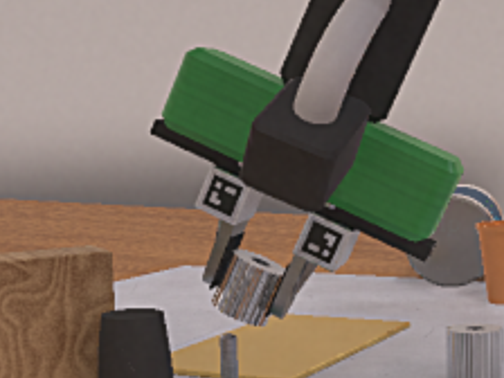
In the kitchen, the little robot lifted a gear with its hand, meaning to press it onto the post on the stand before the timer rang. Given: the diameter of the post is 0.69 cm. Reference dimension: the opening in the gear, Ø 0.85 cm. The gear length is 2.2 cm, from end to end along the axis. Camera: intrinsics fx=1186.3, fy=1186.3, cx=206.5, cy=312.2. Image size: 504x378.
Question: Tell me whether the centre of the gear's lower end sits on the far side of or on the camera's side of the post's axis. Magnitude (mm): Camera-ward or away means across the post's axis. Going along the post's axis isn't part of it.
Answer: Unclear from this view: somewhere between 3.0 mm to the camera's side and 16.0 mm to the far side. I'd look again from closer, or from another side.

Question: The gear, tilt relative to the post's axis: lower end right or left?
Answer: Left

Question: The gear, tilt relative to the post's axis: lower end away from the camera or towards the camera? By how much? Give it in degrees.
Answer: Away, 7°

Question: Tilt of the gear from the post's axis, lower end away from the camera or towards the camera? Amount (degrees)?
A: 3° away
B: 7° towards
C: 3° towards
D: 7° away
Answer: D

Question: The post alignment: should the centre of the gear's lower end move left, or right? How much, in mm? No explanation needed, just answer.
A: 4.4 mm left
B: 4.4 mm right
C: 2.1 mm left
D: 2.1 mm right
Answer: A

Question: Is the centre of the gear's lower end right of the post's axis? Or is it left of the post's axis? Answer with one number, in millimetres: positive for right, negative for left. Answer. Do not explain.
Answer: +4.4
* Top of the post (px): (228, 334)
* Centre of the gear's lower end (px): (238, 312)
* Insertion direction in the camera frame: [0.04, 0.98, 0.18]
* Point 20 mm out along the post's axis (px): (226, 284)
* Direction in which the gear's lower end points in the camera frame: [-0.38, 0.88, 0.27]
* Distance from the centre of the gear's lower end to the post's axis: 4.7 mm
